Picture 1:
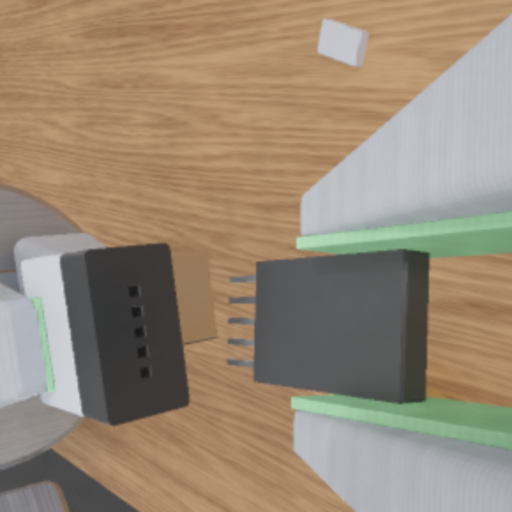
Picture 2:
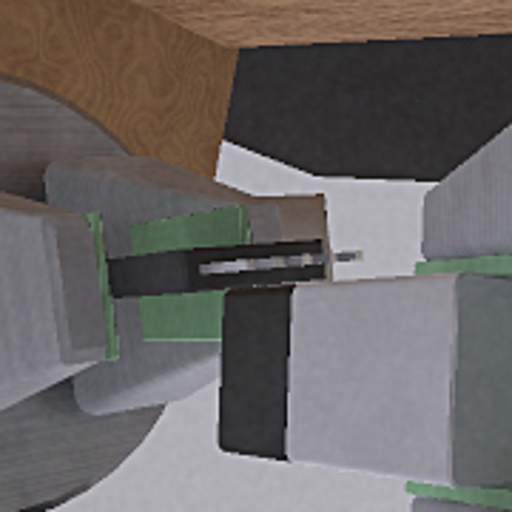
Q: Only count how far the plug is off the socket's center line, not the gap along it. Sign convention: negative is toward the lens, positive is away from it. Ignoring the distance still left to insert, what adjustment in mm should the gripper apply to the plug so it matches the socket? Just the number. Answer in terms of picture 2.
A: -1
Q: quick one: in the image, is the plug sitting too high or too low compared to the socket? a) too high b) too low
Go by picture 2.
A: a
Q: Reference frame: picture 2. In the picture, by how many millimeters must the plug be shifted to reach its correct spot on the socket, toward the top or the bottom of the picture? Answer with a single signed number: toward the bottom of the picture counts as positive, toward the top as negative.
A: +9 mm
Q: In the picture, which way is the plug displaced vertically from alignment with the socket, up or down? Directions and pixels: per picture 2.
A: Up
